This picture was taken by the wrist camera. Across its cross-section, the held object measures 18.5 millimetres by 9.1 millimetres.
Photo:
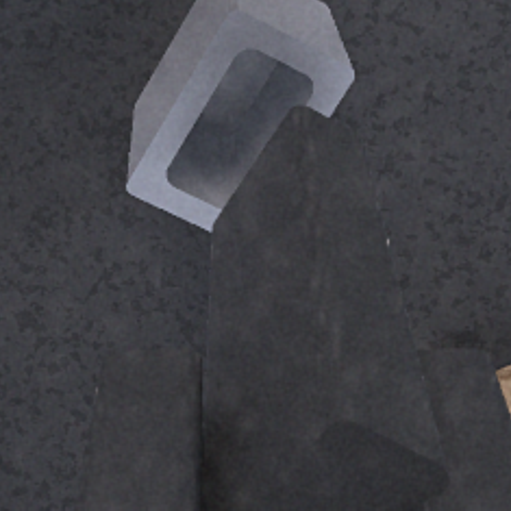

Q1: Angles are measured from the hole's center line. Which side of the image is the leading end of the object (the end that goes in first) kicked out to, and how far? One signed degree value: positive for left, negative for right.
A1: -3°

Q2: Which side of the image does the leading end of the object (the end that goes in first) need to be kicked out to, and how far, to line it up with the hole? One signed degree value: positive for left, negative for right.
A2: 3°

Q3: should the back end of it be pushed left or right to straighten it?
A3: right

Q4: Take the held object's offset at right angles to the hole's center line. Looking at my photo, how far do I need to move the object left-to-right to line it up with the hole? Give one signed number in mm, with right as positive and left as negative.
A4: -4 mm

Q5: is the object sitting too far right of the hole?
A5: yes

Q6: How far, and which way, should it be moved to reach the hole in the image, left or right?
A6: 4 mm left

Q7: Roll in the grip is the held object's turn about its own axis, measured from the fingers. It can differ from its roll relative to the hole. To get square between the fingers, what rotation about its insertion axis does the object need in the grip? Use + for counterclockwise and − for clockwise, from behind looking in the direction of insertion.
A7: 31°

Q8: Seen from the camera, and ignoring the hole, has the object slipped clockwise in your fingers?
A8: Yes

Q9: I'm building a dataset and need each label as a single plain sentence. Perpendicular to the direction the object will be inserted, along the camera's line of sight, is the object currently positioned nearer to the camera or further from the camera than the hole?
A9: It is positioned further from the camera.

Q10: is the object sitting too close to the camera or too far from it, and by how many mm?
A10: too far from the camera, 4 mm

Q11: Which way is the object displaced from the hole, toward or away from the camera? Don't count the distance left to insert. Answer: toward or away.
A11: away
